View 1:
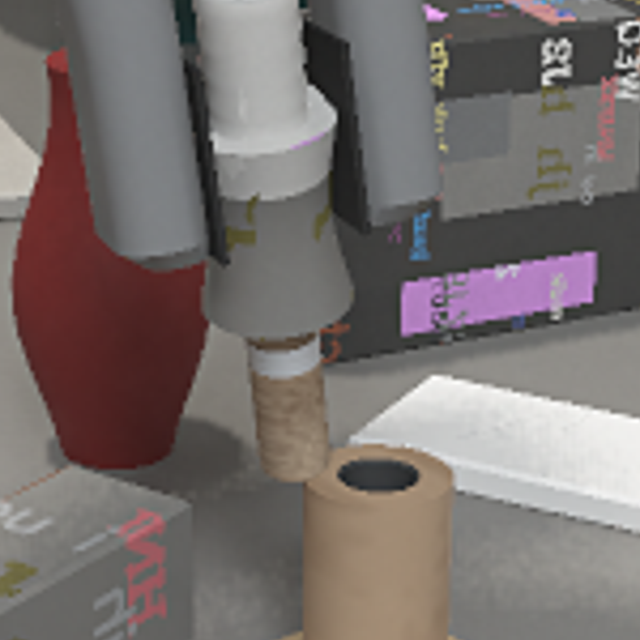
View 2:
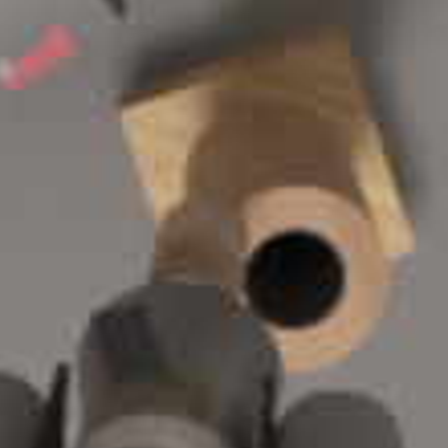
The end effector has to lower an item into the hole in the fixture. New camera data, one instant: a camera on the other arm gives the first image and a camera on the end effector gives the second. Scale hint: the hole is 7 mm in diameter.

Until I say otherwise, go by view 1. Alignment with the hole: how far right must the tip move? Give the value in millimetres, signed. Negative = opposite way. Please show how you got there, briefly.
Tip at [295, 462], hole at [378, 475]
Gap along the axis ≈ 0.7 mm
Pushed straight in, it lands at [295, 469]
Its miss has a component of 83.4 px left
Scale that way ≈ 10.9 px/mm
Offset = 83.4 / 10.9 = 7.7 mm
Final answer: +7.7
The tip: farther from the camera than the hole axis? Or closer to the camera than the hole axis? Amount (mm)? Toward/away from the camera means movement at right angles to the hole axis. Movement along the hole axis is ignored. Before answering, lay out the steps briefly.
View 1: tip at [295, 462], hole at [378, 475]
View 2: tip at [203, 235], hole at [294, 279]
Let g be the gap along the axis, d the offset away from view 1's camera, and s the offset to the right in view 1
s ≈ -7.7 mm
In view 1 it looks 1.0 mm out along the axis: 0.91 g + 0.41 d + 0.01 s = 1.0
In view 2 it looks -4.7 mm out along the axis: 0.4 g - 0.72 d + 0.57 s = -4.7
Solving: g = 0.8 mm, d = 0.9 mm
Final answer: 0.9 mm farther
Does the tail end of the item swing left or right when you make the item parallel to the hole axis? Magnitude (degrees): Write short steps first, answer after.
Tip at [295, 462]
30 mm back along its center line: [264, 171]
If it were straight, that would be at [297, 144]
The difference has a component of 31.3 px left
At about 11.73 px/mm, that's 31.3 / 11.73 = 2.7 mm
Its tail end leans asin(2.7 / 30) = 5° that way, so its tip points right
Final answer: 5 degrees right
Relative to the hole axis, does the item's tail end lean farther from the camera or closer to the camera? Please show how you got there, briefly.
If it were straight, the item would be seen about 66° from end-on
It's seen about 55° from end-on
Its tail end leans 66 - 55 = 11° closer to the camera, so its tip points farther from the camera
Final answer: Closer
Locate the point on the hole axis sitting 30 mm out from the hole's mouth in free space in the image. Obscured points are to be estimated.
[385, 158]
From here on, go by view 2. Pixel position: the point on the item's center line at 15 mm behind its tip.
[182, 353]
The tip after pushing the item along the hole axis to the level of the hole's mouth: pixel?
[202, 231]
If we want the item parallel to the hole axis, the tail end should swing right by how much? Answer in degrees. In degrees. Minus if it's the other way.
+10
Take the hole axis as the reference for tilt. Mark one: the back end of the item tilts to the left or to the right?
left
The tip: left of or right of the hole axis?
Left
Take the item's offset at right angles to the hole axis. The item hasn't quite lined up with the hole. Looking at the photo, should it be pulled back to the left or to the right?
It should be pulled back to the right.
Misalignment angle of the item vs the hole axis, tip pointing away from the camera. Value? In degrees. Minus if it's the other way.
-6
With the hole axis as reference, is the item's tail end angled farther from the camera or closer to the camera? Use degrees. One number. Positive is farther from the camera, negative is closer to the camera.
+6
